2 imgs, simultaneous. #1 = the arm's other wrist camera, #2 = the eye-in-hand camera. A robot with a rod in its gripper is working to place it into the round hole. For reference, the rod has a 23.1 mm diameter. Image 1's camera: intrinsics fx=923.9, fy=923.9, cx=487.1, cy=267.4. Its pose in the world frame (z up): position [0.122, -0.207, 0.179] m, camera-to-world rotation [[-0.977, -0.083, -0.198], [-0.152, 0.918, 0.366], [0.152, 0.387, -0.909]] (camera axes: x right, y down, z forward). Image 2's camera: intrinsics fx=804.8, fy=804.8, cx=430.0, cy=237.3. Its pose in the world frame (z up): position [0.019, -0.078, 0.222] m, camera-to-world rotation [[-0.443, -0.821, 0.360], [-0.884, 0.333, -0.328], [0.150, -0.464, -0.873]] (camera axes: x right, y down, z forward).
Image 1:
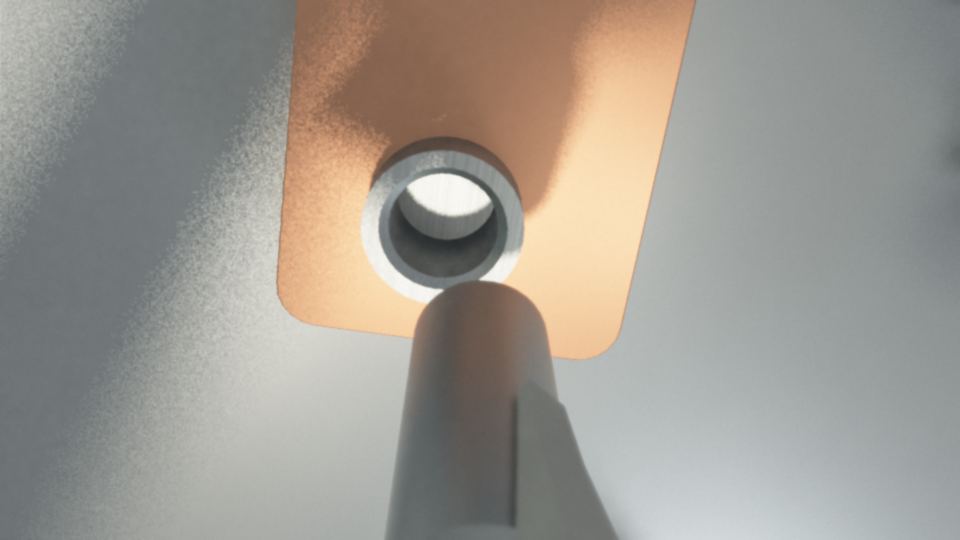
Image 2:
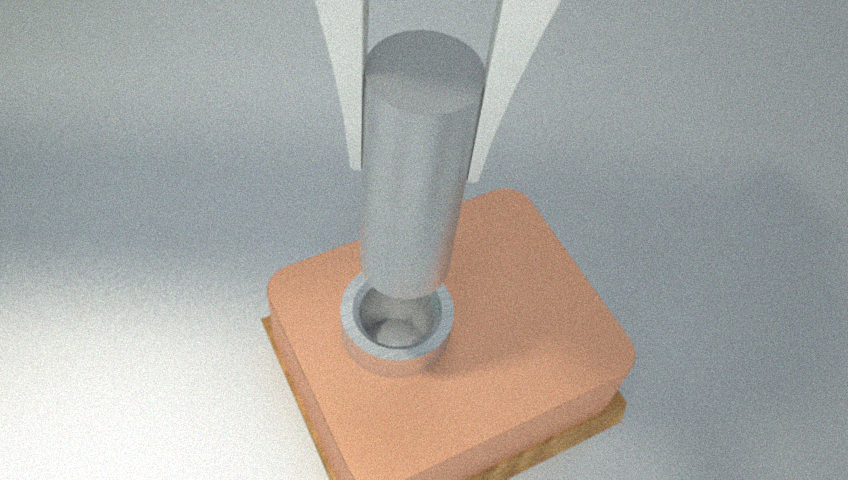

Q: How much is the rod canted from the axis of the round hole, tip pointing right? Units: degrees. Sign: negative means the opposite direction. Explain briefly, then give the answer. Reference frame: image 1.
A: Tip at (480, 342)
50 mm back along its center line: (482, 526)
If it were straight, that would be at (482, 526)
The difference has a component of 0.0 px right
At about 8.25 px/mm, that's 0.0 / 8.25 = 0.0 mm
Its rear end leans asin(0.0 / 50) = 0° that way
Answer: 0
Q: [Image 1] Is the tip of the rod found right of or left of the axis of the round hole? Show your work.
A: Tip at (480, 342), round hole at (443, 230)
Gap along the axis ≈ 41.5 mm
Pushed straight in, it lands at (479, 255)
Its miss has a component of 37.8 px right
Scale that way ≈ 4.72 px/mm
Offset = 37.8 / 4.72 = 8.0 mm
Answer: Right
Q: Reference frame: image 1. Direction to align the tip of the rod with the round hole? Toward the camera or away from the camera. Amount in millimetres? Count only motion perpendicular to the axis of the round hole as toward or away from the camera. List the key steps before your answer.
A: Image 1: tip at (480, 342), round hole at (443, 230)
Image 2: tip at (405, 260), round hole at (397, 309)
Let g be the gap along the axis, d the offset away from image 1's camera, and s the offset to the right in image 1
s ≈ 8.0 mm
In image 1 it looks 18.4 mm out along the axis: 0.34 g + 0.94 d - 0.06 s = 18.4
In image 2 it looks 12.6 mm out along the axis: 0.5 g - 0.52 d - 0.69 s = 12.6
Solving: g = 41.5 mm, d = 5.1 mm
Answer: Toward, 5.1 mm
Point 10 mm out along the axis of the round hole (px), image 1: (441, 246)
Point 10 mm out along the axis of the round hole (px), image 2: (399, 292)
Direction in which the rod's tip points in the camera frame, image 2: [-0.09, 0.58, 0.81]
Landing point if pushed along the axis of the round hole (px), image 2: (396, 337)
